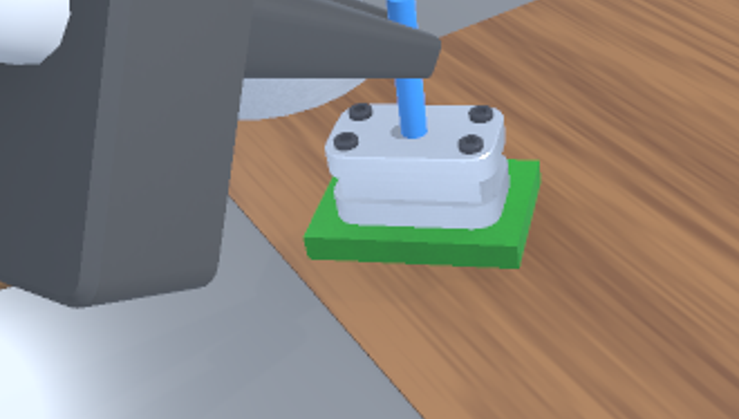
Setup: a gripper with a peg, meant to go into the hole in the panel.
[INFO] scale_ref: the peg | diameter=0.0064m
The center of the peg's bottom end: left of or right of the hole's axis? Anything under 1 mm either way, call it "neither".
right

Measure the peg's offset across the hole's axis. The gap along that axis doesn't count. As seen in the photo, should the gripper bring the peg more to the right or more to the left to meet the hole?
It should bring it more to the left.

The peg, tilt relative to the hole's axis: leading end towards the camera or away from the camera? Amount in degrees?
1° away

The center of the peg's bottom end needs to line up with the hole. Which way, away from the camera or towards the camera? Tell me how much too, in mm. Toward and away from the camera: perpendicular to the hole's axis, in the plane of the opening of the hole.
1.4 mm away

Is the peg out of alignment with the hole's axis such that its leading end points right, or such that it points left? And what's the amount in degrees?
2° left

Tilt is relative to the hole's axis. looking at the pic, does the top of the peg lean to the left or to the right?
right

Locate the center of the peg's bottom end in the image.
(414, 131)

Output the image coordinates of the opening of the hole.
(405, 131)

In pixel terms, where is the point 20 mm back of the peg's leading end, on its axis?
(406, 57)

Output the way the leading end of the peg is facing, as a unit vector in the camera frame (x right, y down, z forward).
[0.06, 0.77, 0.63]

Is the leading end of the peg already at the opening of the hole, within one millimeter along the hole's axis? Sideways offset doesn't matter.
yes

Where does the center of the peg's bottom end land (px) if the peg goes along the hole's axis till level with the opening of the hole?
(414, 132)
